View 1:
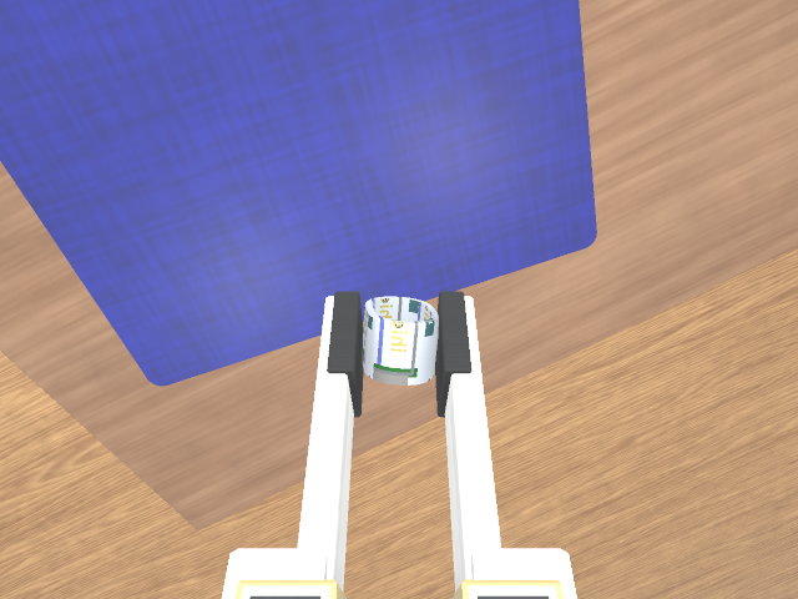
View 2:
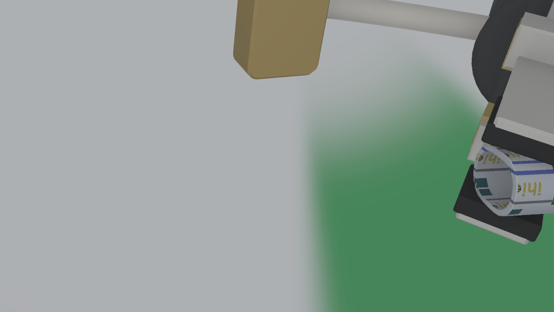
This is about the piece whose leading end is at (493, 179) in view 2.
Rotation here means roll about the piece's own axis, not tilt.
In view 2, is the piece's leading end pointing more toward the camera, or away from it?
toward
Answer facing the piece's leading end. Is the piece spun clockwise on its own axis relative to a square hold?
no
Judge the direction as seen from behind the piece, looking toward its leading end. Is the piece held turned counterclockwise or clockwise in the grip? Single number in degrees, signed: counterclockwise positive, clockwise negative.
-10
